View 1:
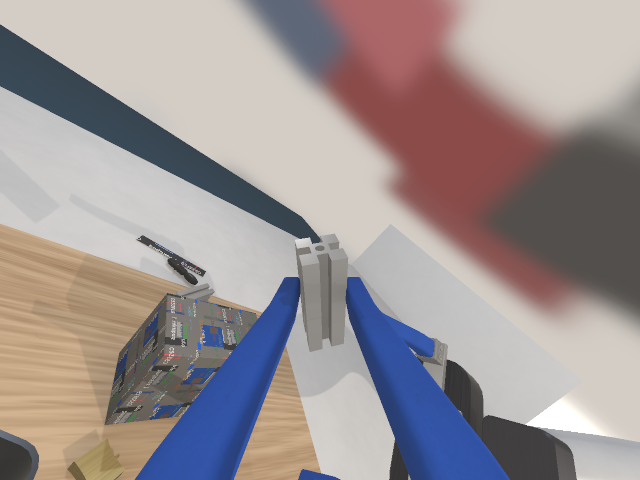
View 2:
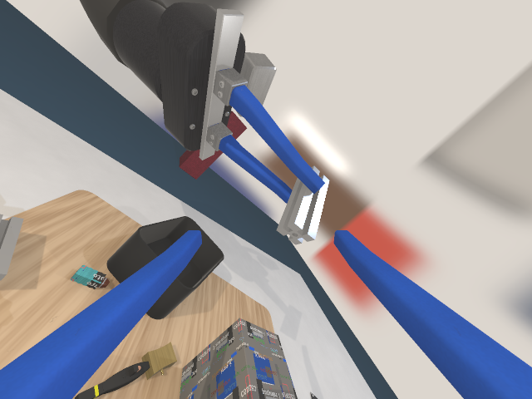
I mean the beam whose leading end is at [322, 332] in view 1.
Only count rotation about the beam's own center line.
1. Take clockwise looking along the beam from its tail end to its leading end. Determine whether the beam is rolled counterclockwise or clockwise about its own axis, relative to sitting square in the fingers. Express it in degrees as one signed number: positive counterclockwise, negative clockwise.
14

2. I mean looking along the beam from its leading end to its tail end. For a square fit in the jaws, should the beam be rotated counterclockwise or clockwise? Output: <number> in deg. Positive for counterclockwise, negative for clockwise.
14

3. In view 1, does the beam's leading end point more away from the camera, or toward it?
away

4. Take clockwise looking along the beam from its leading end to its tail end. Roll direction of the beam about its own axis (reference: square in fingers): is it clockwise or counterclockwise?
clockwise

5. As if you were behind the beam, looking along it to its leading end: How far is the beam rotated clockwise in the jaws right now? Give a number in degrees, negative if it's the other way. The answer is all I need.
-14
